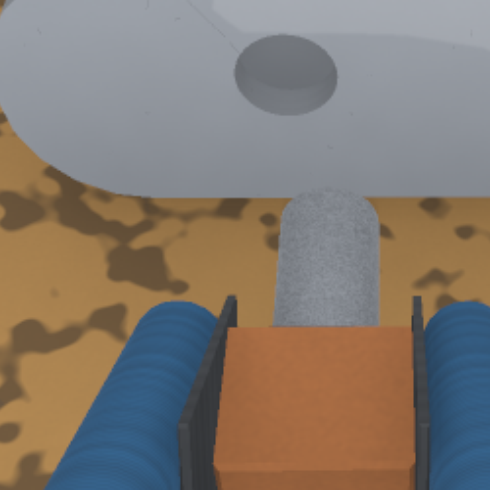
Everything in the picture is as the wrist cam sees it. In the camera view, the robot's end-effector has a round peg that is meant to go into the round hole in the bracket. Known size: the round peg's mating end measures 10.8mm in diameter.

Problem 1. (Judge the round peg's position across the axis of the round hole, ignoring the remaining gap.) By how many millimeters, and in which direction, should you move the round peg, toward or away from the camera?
2 mm toward the camera

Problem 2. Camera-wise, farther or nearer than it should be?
Farther

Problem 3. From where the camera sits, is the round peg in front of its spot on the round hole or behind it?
behind

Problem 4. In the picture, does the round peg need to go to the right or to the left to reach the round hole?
It needs to go to the left.

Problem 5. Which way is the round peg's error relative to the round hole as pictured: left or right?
Right

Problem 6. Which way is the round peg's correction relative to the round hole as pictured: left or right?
Left
